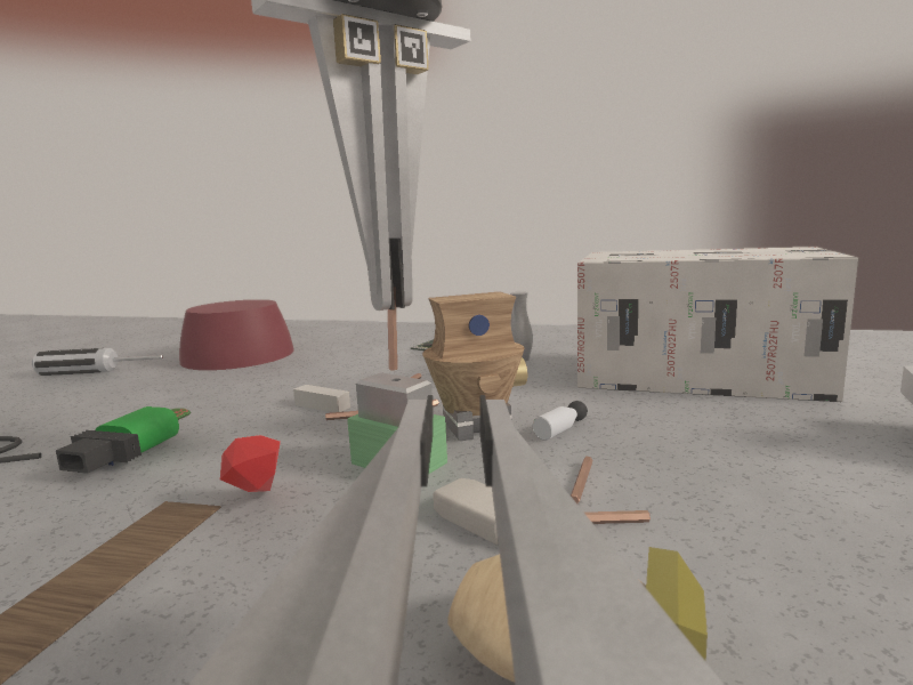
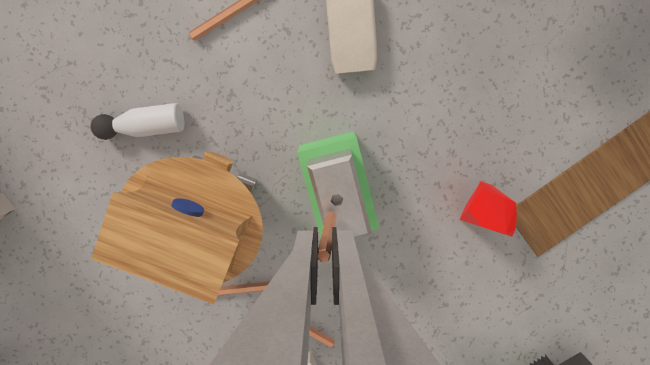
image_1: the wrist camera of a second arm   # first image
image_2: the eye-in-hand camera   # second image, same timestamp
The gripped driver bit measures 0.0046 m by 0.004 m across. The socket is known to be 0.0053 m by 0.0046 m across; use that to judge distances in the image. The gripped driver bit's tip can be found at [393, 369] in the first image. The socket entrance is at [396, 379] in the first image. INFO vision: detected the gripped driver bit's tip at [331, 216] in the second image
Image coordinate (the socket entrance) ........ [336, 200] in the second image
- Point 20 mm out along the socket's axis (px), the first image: [393, 340]
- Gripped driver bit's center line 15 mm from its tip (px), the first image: [392, 339]
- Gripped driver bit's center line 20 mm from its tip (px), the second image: [327, 233]
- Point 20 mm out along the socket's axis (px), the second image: [338, 213]
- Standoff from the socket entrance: 4 mm
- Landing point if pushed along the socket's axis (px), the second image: [331, 213]
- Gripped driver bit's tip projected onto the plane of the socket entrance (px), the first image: [393, 376]

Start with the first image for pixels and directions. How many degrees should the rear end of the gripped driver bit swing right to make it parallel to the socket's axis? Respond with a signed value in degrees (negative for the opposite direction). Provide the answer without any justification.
-3

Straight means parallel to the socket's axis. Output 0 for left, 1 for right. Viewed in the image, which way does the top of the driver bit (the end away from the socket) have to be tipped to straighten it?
0

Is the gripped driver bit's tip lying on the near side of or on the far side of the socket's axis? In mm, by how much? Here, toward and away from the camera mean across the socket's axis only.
6 mm to the far side

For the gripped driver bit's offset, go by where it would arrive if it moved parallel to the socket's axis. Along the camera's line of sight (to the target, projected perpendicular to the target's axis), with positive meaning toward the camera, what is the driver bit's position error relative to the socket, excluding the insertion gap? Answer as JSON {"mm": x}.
{"mm": -6}

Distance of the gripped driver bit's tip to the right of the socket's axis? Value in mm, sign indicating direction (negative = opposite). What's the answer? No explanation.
-1

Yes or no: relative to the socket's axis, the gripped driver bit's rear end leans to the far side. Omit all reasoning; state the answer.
Yes

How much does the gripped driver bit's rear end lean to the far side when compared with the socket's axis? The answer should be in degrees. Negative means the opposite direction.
+3

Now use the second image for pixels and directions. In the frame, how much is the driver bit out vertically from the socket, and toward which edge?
6 mm, toward the bottom edge

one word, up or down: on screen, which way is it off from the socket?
down
